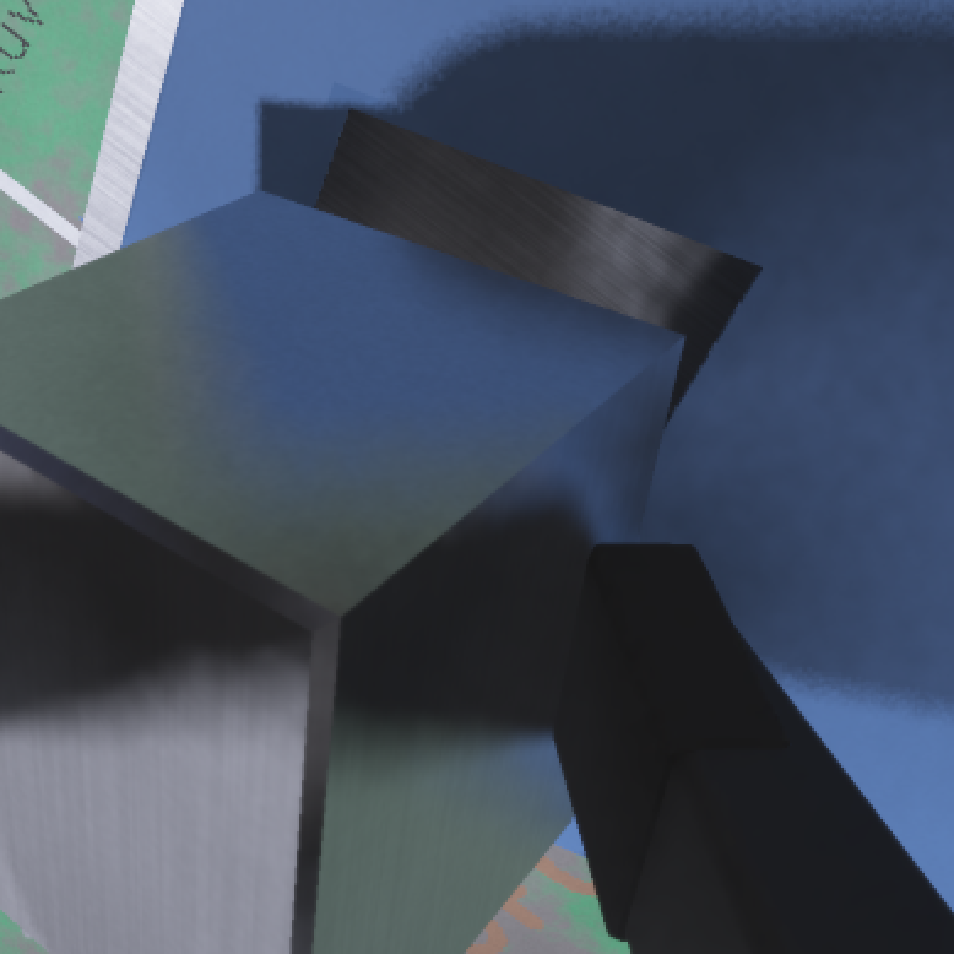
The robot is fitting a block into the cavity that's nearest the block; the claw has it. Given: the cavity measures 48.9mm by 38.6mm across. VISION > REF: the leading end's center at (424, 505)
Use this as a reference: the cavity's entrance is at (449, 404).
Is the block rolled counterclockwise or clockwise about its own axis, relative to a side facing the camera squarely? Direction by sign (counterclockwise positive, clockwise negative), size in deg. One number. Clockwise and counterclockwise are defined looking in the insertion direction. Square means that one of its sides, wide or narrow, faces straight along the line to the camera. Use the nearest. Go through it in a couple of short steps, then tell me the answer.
Across its leading end, its midline runs from (265, 429) to (616, 597)
Square to the camera, that would run from (296, 345) to (559, 674)
So it's rolled about 35° counterclockwise
Answer: 35
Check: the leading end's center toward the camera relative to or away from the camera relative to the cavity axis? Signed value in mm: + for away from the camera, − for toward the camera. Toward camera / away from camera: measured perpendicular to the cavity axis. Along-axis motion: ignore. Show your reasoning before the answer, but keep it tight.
Leading end at (424, 505), cavity at (449, 404)
Gap along the axis ≈ 19.0 mm
Pushed straight in, it lands at (454, 394)
Its miss has a component of 11.5 px toward the camera
Scale that way ≈ 8.63 px/mm
Offset = 11.5 / 8.63 = 1.3 mm
Answer: -1.3
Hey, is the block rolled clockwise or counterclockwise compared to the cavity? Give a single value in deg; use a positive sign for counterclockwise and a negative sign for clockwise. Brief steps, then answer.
Across its leading end, its midline runs from (265, 429) to (616, 597)
Matched to the cavity, that would run from (272, 387) to (598, 639)
So it's rolled about 16° counterclockwise
Answer: 16
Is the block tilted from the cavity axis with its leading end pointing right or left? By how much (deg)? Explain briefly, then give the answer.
Leading end at (424, 505)
30 mm back along its center line: (186, 690)
If it were straight, that would be at (353, 765)
The difference has a component of 183.7 px left
At about 14.65 px/mm, that's 183.7 / 14.65 = 12.5 mm
Its back end leans asin(12.5 / 30) = 25° that way, so its leading end points right
Answer: right, 25 degrees
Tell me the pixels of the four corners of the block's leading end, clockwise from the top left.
(274, 200), (675, 338), (569, 800), (257, 616)
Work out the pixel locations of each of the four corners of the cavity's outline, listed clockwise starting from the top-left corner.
(347, 110), (764, 271), (533, 645), (206, 507)
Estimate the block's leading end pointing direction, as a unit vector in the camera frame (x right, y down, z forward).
[0.66, -0.38, 0.65]
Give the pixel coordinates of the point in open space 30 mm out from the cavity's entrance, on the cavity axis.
(396, 598)
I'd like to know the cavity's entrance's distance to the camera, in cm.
12.6 cm
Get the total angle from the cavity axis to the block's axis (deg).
25 degrees
